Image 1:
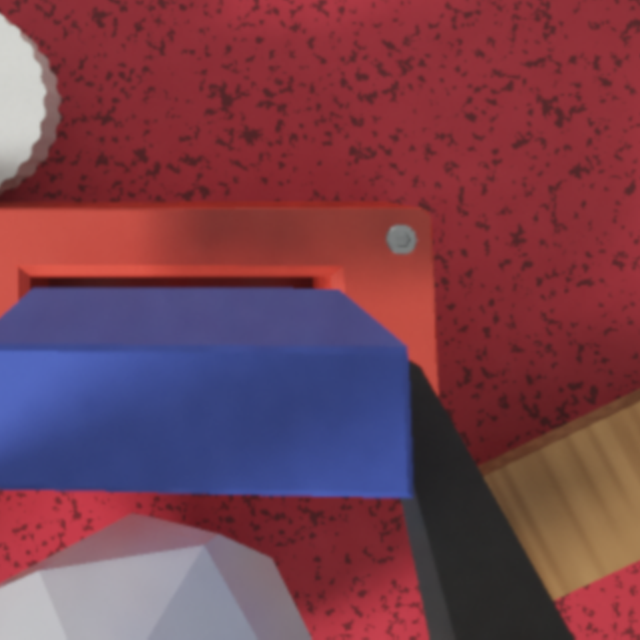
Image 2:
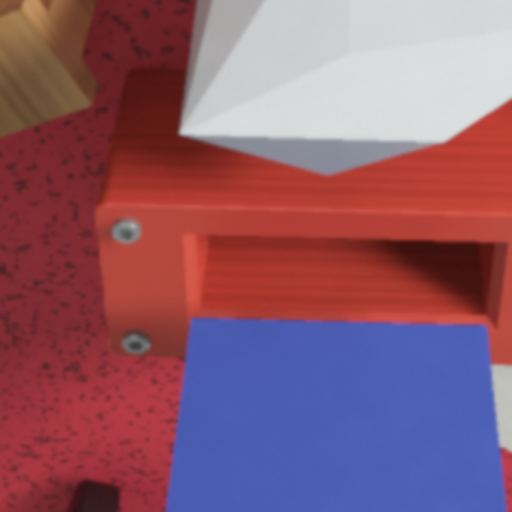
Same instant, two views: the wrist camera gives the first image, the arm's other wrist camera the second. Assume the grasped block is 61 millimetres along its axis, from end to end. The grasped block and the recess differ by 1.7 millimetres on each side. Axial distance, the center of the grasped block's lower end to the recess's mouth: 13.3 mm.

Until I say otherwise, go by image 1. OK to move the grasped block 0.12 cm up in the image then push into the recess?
No. That move goes the wrong way. Shift the grasped block 0.12 cm down in the image. Then slide it straight in.
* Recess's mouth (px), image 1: (179, 334)
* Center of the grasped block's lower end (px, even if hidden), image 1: (185, 338)
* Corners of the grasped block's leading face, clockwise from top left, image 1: (38, 291), (333, 292), (336, 387), (38, 384)
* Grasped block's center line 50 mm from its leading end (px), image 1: (186, 400)
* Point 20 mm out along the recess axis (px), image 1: (179, 352)
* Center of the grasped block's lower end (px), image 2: (338, 350)
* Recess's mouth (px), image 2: (344, 284)
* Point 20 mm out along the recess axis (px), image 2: (343, 379)
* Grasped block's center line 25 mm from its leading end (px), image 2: (336, 484)
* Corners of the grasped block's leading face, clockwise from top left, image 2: (196, 317), (482, 324), (475, 381), (199, 374)
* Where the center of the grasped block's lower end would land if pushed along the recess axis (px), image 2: (338, 288)
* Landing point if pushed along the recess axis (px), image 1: (184, 327)
